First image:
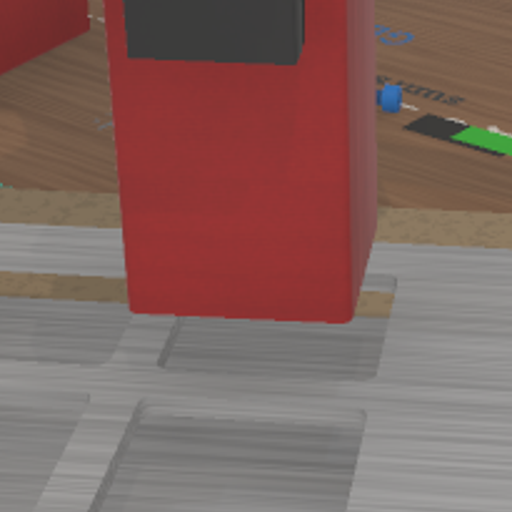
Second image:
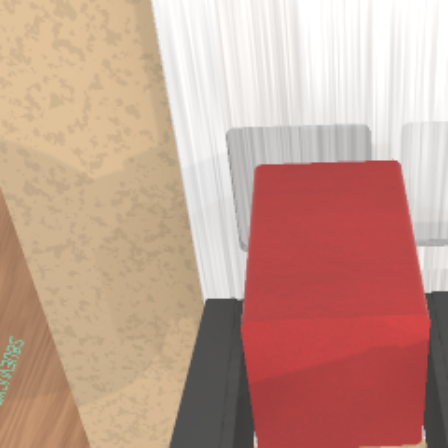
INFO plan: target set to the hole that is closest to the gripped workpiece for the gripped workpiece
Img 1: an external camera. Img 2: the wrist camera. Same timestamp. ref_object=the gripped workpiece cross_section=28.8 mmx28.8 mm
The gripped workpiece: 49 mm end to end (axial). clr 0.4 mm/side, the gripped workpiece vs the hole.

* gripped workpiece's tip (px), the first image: (259, 264)
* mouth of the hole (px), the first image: (282, 319)
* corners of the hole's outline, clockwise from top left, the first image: (201, 264), (399, 275), (375, 382), (153, 368)
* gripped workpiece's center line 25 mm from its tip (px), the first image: (251, 90)
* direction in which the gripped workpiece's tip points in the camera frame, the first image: [0.00, 0.91, 0.42]
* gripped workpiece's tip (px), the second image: (330, 227)
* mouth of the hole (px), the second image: (301, 191)
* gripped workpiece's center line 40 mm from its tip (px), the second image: (336, 351)
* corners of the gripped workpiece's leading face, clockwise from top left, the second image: (253, 164), (401, 159), (397, 282), (266, 287)
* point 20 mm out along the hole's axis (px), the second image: (301, 242)
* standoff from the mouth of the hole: 12 mm
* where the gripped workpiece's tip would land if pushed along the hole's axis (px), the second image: (329, 199)
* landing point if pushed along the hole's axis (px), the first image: (261, 339)
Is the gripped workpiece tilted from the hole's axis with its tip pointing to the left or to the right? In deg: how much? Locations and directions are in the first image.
0 degrees
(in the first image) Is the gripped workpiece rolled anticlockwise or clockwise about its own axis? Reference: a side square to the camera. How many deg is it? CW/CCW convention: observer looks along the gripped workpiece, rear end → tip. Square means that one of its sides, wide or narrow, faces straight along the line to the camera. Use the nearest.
clockwise, 12 degrees
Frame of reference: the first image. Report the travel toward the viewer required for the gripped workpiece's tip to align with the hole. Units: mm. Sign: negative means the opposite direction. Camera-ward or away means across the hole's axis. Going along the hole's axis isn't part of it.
-5
